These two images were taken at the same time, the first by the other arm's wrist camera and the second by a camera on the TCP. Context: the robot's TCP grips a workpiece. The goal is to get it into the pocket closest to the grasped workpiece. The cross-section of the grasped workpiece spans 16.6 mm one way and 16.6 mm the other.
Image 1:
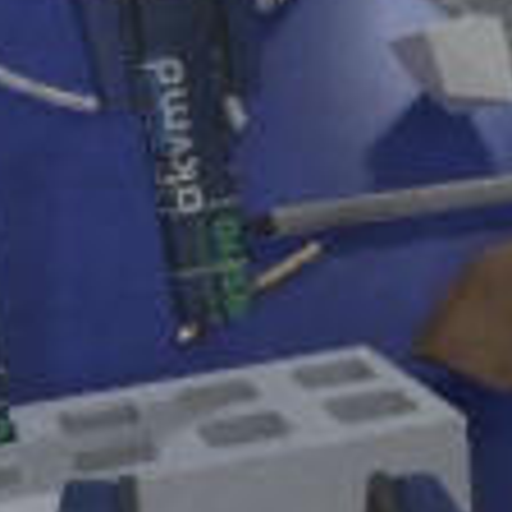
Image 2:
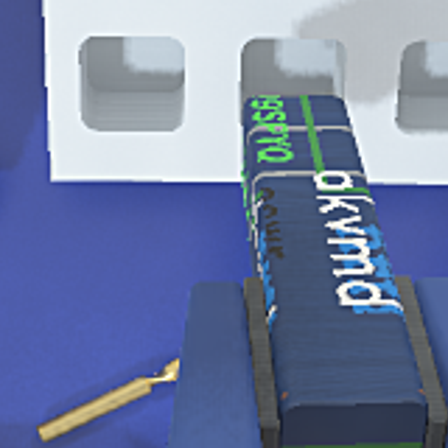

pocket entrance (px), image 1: (216, 394)
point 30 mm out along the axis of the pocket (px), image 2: (306, 169)

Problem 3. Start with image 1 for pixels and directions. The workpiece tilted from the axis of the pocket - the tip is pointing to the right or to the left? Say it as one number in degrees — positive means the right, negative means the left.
1.0
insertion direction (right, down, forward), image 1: [0.14, 0.96, 0.25]

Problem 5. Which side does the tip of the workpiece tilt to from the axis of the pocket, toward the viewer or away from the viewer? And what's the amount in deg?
away, 0.2°

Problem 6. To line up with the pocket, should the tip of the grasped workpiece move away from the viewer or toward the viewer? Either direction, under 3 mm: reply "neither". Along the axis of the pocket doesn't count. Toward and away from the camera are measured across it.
neither
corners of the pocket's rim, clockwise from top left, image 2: (241, 37), (348, 39), (341, 134), (238, 132)
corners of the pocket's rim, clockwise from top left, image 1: (170, 391), (246, 378), (264, 398), (185, 412)
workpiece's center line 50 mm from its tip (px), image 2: (326, 322)
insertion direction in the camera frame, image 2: [0.01, -0.49, 0.87]
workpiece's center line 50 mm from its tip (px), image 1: (179, 94)
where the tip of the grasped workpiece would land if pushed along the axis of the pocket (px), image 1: (221, 393)
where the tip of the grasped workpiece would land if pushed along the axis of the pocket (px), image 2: (284, 89)
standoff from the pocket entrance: 19.5 mm
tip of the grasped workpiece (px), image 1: (211, 311)
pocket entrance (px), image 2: (292, 86)
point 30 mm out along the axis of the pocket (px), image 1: (200, 268)
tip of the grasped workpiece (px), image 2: (292, 140)

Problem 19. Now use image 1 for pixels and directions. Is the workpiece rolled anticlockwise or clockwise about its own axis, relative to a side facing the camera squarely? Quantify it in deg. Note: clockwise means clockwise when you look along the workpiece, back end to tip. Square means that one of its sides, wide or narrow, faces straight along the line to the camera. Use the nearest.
Unclear from this view: probably between 14.0° clockwise and 16.0° anticlockwise. A closer look or another angle would help.

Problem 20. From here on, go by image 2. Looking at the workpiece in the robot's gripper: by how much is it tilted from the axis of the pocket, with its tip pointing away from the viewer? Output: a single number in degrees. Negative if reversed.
-0.2

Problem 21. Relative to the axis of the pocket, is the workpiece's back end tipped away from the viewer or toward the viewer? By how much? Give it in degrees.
away, 0.2°
